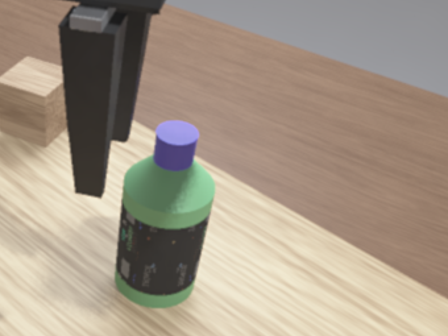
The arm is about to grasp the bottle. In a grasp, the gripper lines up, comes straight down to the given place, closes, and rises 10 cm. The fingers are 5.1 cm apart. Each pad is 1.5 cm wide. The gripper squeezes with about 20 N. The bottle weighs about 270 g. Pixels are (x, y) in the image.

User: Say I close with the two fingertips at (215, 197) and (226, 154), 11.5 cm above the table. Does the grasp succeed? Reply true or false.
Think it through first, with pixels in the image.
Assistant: Way in: clear.
Between the pads: nothing. They close 1.0 cm to the side of it.
Answer: false
